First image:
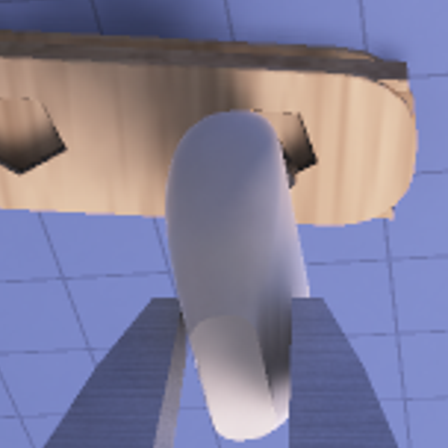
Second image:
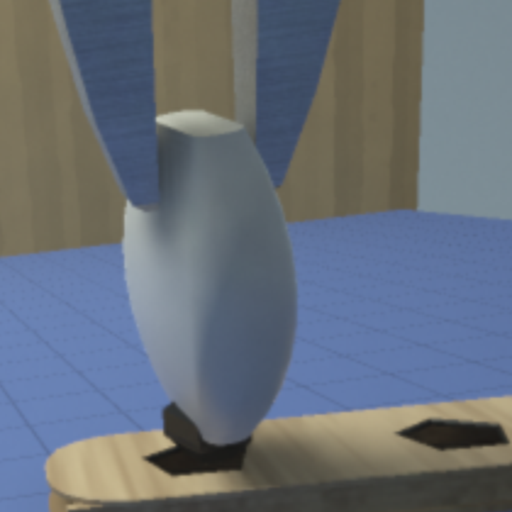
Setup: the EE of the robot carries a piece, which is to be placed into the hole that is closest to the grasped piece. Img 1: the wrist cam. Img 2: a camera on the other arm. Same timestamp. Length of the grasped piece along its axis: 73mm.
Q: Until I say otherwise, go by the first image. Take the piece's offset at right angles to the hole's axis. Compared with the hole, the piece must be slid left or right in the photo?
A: Right
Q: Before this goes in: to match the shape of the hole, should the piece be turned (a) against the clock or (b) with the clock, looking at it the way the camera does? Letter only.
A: b
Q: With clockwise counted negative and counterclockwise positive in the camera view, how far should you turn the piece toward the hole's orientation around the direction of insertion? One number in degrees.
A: -11.3°
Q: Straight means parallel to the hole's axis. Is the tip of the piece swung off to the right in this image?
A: No.
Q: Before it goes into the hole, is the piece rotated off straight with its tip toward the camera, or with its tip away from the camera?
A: It's rotated with its tip away from the camera.
